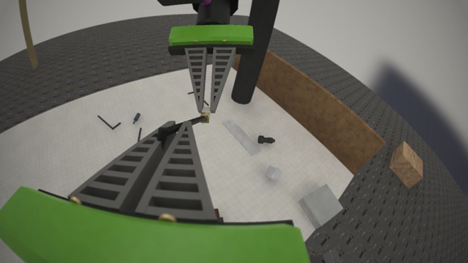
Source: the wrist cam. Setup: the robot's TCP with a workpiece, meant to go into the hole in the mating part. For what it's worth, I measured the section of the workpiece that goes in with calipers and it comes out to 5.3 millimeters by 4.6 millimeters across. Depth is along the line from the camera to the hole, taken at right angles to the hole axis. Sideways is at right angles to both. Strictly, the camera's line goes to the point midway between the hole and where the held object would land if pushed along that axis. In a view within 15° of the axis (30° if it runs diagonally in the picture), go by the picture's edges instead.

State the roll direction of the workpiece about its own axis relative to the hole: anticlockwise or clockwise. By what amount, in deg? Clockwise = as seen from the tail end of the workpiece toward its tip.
Can't tell exactly from this view: probably between 48° clockwise and 1° clockwise. I'd look again from closer, or from another side.
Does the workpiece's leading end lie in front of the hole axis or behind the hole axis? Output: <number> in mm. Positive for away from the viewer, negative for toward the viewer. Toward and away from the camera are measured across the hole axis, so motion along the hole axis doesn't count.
-4.5
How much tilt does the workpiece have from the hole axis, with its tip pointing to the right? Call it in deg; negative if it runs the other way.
13
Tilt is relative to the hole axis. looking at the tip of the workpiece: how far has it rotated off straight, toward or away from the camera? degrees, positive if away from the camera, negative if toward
+13°
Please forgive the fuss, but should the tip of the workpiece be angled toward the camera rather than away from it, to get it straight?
Yes
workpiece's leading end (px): [202, 118]
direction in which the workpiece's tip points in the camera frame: [0.12, -0.17, 0.98]
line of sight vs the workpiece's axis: 17°
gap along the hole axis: 9.1 mm
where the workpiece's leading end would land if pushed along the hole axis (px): [204, 114]
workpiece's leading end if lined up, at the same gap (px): [203, 122]
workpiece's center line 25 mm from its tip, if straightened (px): [198, 129]
